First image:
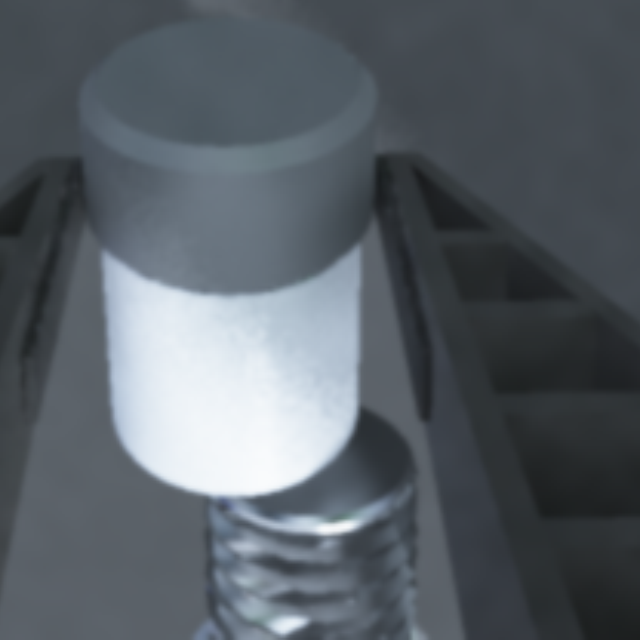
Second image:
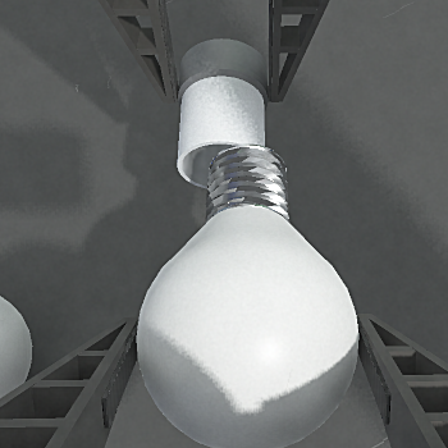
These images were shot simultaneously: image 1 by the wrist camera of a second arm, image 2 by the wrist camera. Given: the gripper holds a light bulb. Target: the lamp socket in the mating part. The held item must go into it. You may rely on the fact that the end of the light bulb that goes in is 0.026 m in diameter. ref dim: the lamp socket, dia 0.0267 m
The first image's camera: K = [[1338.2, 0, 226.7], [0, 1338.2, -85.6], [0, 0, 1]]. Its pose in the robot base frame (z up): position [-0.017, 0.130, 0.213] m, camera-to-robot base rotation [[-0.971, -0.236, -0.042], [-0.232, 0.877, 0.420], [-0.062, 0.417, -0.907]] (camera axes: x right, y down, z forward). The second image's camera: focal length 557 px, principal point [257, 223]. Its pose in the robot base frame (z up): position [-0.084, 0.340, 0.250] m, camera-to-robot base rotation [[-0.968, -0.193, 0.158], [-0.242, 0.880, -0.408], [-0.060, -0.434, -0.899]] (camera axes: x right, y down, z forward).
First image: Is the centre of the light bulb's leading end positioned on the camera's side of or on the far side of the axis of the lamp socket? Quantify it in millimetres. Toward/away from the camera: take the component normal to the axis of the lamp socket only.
4 mm to the camera's side
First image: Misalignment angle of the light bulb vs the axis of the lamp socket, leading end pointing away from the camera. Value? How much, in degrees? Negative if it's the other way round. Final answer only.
9
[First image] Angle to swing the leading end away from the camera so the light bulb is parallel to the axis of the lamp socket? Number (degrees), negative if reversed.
-9
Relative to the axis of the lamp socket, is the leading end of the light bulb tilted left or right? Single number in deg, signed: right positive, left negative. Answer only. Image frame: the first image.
0
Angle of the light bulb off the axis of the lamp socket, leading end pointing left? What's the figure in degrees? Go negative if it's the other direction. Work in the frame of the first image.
0
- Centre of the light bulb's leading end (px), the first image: [309, 452]
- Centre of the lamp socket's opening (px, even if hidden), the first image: [235, 400]
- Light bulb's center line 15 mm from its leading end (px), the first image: [310, 561]
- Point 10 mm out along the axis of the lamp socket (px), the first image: [236, 463]
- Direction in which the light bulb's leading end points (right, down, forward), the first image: [-0.02, -0.98, -0.22]
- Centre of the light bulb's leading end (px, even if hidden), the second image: [247, 170]
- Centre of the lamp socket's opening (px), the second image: [221, 167]
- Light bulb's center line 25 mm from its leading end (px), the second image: [247, 231]
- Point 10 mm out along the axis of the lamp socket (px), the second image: [220, 192]
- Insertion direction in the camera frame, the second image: [-0.01, -0.88, 0.47]
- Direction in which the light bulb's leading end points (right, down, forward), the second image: [-0.01, -0.79, 0.61]
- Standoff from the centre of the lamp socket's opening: 4 mm
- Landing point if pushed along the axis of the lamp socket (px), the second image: [247, 159]
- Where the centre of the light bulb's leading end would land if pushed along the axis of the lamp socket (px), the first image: [309, 426]
